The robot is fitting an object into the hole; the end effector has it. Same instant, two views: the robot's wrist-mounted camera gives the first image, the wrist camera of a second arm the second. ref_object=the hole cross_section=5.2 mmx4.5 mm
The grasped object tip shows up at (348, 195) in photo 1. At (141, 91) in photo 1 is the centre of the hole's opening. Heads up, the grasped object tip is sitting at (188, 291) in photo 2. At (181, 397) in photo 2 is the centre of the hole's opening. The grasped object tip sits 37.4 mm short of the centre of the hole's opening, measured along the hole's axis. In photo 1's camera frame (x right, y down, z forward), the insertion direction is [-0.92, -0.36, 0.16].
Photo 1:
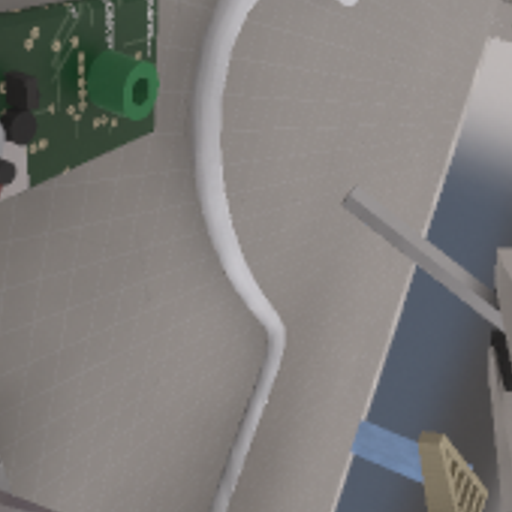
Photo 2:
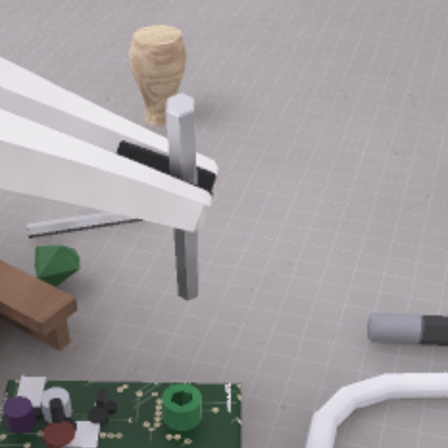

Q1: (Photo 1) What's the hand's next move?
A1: Swing the object's rear end 18° up in the image and 9° closer to the camera, pivoting on its tip. Roll it 3° counterclockwise, as seen from its rear end. Shift the object 4.3 mm up in the image and 4.7 mm closer to the camera. Then guide it straight in.

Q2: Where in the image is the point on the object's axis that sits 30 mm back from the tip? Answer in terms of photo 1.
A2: (493, 308)

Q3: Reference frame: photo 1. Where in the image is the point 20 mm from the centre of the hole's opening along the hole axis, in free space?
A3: (250, 130)

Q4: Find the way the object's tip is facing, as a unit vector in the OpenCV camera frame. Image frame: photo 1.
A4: [-0.79, -0.61, -0.04]

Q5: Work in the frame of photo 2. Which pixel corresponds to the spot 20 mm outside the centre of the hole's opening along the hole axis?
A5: (180, 335)

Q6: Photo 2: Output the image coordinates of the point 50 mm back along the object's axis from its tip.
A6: (180, 114)

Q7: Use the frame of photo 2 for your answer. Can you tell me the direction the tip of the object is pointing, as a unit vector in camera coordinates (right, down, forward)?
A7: [0.07, 0.40, 0.91]

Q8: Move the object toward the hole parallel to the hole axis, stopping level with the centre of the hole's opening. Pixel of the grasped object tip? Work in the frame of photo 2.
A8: (190, 416)

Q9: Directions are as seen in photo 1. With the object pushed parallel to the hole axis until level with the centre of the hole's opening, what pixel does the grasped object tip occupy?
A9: (149, 122)
